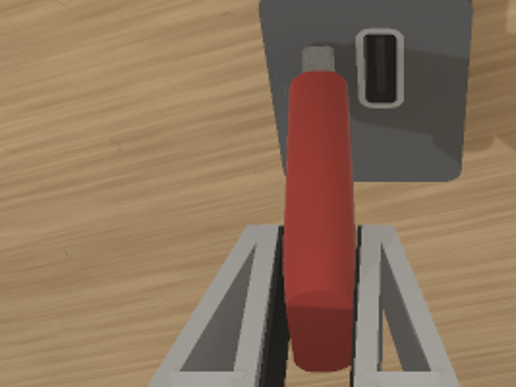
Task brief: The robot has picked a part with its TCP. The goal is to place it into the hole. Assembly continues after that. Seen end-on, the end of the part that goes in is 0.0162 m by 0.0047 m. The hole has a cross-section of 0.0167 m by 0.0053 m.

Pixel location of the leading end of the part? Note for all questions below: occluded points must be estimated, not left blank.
[321, 83]
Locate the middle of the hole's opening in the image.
[380, 69]
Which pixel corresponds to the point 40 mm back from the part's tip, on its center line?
[322, 314]
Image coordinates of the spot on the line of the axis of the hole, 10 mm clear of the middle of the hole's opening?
[379, 119]
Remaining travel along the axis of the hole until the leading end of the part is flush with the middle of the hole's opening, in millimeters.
1.6 mm
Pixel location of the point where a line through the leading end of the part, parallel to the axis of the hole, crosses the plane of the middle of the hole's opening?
[321, 75]
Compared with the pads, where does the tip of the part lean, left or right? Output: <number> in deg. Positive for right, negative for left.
-5
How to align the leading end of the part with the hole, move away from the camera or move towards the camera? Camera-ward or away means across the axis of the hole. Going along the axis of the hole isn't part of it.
towards
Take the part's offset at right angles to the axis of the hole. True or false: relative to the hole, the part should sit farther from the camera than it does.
False
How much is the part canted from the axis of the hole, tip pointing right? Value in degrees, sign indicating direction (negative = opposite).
-4
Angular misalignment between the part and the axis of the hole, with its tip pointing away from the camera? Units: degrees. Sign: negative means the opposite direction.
6
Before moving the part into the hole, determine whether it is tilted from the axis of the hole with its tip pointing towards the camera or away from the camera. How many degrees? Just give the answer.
away, 6°
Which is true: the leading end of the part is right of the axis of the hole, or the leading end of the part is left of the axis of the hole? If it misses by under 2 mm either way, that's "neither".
left
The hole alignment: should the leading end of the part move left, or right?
right
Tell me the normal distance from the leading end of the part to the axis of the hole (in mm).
9.7 mm
